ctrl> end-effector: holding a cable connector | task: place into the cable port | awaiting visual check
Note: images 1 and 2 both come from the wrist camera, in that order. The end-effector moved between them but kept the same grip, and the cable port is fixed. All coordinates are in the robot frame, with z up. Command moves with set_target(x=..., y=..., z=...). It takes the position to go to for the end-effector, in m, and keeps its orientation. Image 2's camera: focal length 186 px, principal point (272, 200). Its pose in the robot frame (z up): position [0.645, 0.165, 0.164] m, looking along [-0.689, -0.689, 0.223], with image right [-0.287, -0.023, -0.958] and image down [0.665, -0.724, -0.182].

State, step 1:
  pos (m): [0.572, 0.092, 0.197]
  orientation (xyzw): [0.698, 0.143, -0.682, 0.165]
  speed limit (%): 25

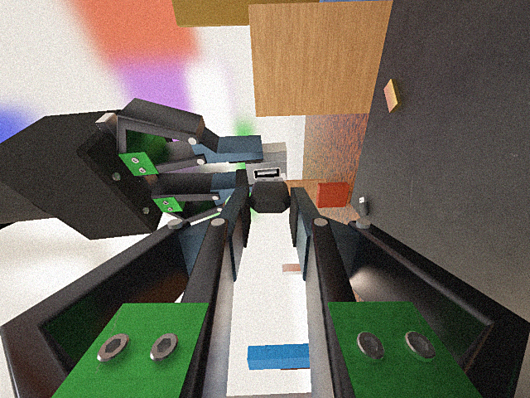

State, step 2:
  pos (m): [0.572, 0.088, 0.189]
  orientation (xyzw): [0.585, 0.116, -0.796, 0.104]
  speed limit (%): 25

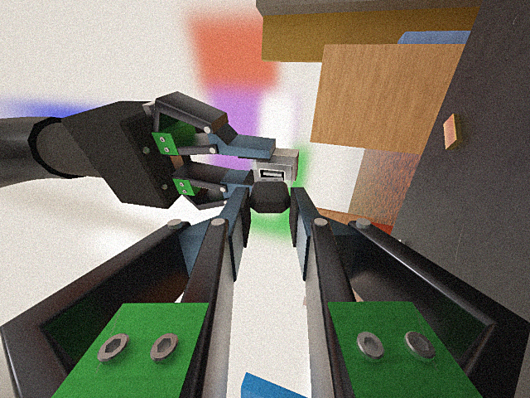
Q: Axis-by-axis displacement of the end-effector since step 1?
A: [0.000, -0.004, -0.008]

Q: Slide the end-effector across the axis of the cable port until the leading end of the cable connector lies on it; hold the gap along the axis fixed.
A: set_target(x=0.572, y=0.087, z=0.191)

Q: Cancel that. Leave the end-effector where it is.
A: set_target(x=0.572, y=0.088, z=0.189)
